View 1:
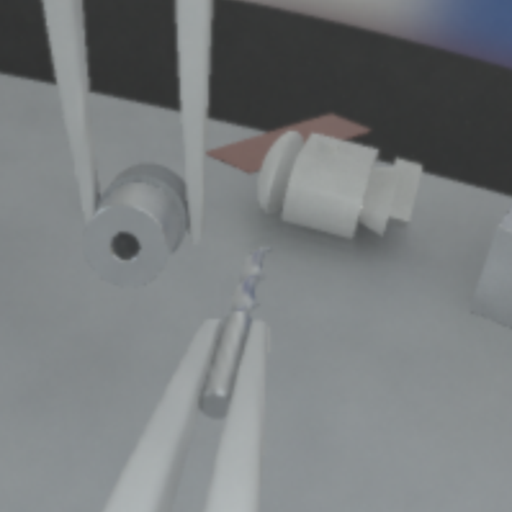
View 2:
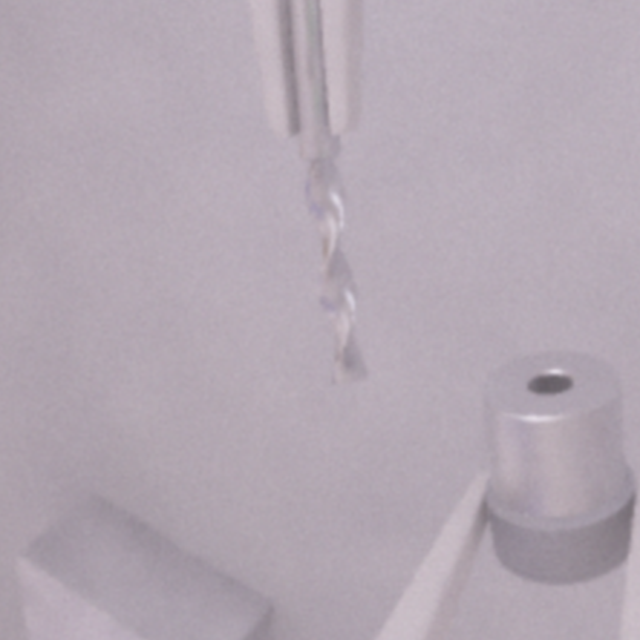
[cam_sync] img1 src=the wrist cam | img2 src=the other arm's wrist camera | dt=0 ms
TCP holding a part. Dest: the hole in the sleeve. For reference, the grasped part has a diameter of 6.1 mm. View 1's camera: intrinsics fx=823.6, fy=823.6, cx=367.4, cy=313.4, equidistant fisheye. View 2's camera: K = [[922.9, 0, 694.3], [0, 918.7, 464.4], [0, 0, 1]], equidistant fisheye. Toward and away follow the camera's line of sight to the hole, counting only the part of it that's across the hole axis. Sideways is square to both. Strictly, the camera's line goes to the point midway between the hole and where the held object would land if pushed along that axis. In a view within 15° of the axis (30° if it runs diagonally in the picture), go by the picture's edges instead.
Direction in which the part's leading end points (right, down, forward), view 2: [-0.04, 0.84, 0.55]
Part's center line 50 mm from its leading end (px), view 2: x=312, y=66
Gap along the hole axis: 0.3 mm

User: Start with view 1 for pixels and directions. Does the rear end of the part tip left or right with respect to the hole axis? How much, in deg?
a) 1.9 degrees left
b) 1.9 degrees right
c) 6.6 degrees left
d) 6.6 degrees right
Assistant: a

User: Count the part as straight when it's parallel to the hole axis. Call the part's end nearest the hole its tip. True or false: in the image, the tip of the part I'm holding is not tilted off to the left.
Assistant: True
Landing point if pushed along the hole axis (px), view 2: x=350, y=381
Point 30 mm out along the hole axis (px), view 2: x=535, y=192
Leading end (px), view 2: x=350, y=379
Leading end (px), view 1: x=259, y=253
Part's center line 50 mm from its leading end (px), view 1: x=229, y=357
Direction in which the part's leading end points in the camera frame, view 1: [-0.01, -0.45, 0.89]
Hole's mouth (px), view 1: x=124, y=247
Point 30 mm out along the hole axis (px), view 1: x=93, y=300
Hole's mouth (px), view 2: x=550, y=381
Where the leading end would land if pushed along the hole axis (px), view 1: x=259, y=252

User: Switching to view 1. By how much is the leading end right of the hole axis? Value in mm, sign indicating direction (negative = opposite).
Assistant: 30.8

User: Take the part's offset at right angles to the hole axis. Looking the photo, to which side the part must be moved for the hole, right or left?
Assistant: Left

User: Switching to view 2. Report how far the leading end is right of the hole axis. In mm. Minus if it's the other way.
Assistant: -31.0

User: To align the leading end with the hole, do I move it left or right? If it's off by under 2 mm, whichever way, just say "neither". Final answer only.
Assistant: Right
